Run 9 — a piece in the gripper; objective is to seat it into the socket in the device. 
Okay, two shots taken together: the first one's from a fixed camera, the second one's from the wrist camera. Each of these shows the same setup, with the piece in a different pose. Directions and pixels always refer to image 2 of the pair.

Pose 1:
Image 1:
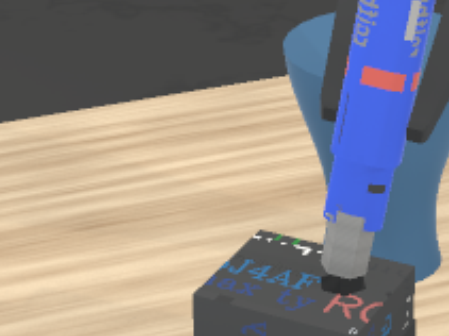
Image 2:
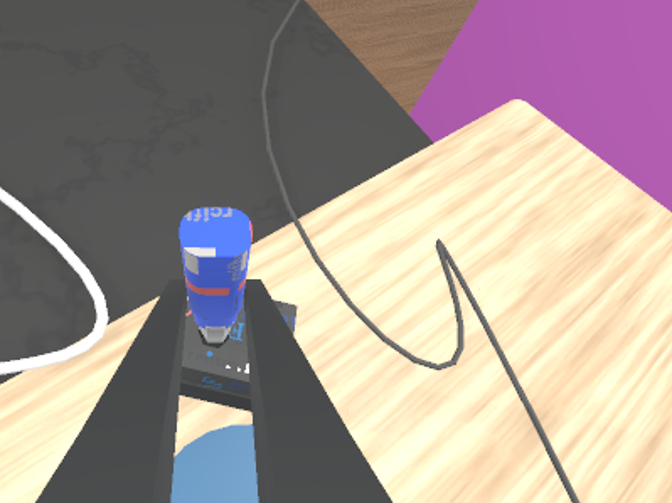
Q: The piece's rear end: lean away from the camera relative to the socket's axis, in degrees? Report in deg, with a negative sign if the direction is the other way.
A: -9

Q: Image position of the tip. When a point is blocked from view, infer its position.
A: [215, 329]

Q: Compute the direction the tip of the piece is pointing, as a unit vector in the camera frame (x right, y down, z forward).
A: [0.00, 0.39, 0.92]

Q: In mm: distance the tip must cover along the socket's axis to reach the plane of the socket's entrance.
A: 3.5 mm

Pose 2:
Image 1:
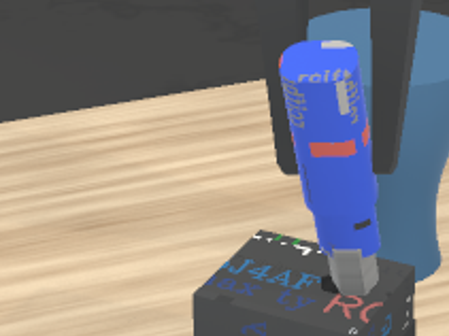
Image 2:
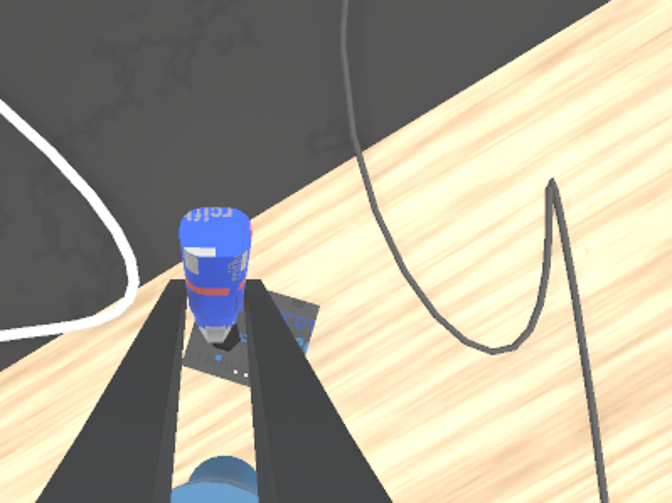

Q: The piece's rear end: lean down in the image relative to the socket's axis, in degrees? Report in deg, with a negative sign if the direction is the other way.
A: -20

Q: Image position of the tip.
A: [215, 329]

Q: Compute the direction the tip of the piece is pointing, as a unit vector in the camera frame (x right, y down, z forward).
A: [0.00, 0.39, 0.92]

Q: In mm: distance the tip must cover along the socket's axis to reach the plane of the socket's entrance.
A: 2.1 mm

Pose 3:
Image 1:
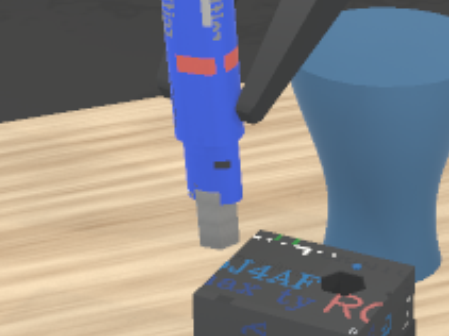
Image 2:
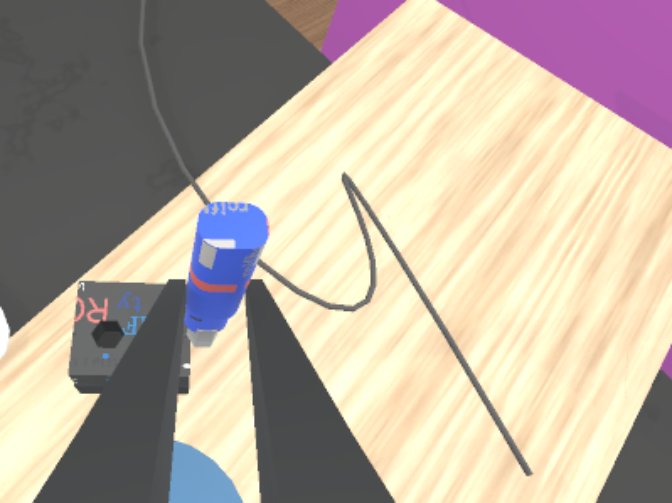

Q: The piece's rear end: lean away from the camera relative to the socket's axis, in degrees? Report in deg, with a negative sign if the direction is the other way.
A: 3

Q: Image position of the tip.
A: [201, 335]

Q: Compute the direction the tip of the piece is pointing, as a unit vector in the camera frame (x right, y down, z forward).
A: [-0.13, 0.44, 0.89]

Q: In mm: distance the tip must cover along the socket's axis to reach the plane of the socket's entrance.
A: 3.2 mm

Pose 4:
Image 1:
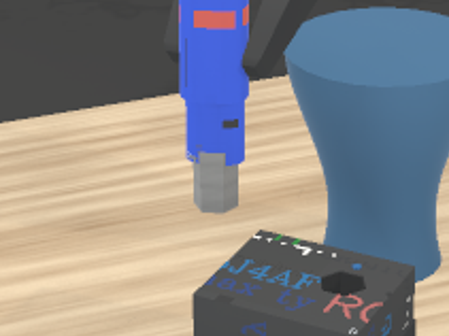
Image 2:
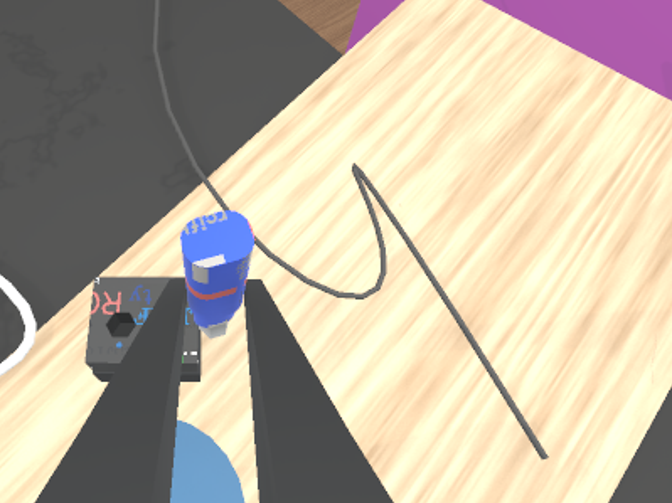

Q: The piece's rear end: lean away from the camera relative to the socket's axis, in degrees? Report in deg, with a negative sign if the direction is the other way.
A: -3

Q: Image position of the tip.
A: [214, 324]

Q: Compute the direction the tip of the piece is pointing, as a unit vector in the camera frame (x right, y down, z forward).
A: [-0.02, 0.34, 0.94]

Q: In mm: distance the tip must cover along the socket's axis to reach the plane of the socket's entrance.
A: 10.0 mm
